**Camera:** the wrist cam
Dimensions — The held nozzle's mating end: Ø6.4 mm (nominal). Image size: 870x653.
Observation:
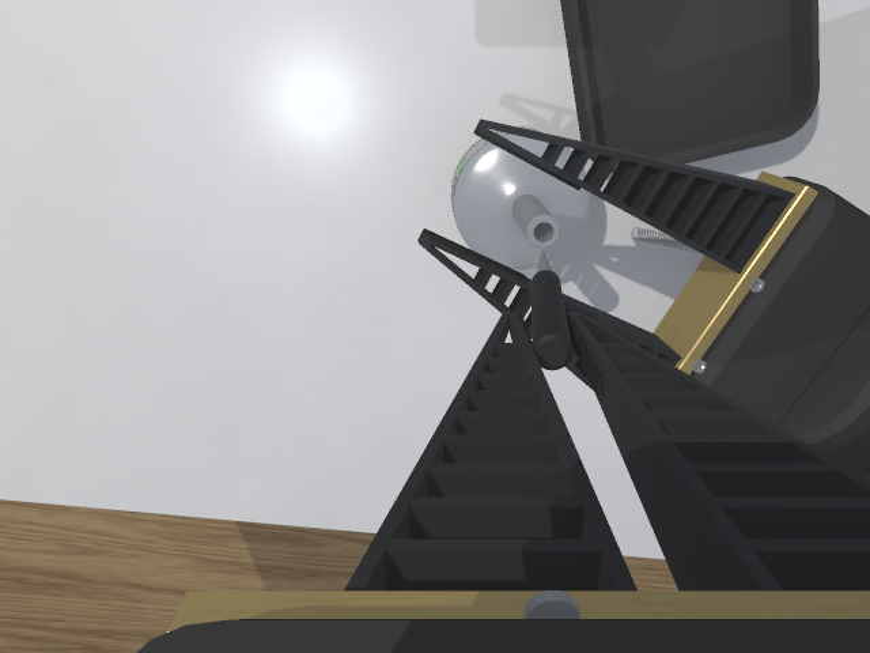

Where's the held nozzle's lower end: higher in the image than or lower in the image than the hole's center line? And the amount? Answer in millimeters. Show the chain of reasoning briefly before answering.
Tip at (542, 252), hole at (543, 232)
Gap along the axis ≈ 1.8 mm
Pushed straight in, it lands at (541, 251)
Its miss has a component of 19.1 px down in the image
Scale that way ≈ 2.78 px/mm
Offset = 19.1 / 2.78 = 6.9 mm
Final answer: Lower, 6.9 mm

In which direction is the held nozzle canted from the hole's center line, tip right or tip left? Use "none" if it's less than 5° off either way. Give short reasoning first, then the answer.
Tip at (542, 252)
50 mm back along its center line: (546, 295)
If it were straight, that would be at (574, 300)
The difference has a component of 27.8 px left
At about 3.57 px/mm, that's 27.8 / 3.57 = 7.8 mm
Its back end leans asin(7.8 / 50) = 9° that way, so its tip points right
Final answer: Right

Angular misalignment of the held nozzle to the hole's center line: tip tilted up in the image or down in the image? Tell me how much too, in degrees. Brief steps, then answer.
Tip at (542, 252)
50 mm back along its center line: (546, 295)
If it were straight, that would be at (574, 300)
The difference has a component of 4.7 px up in the image
At about 3.39 px/mm, that's 4.7 / 3.39 = 1.4 mm
Its back end leans asin(1.4 / 50) = 2° that way, so its tip points down in the image
Final answer: Down, 2°

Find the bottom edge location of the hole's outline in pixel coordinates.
(543, 242)

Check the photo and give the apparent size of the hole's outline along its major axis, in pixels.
21 px

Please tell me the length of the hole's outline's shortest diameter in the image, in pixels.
19 px

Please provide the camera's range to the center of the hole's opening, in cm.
23.1 cm

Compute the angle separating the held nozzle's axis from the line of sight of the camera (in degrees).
14°

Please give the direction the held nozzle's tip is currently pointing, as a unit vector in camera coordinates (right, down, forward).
[0.13, -0.34, 0.93]

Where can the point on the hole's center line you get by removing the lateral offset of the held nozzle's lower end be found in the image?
(544, 233)

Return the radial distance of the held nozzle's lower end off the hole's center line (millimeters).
6.9 mm

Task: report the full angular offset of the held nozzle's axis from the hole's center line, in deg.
9°
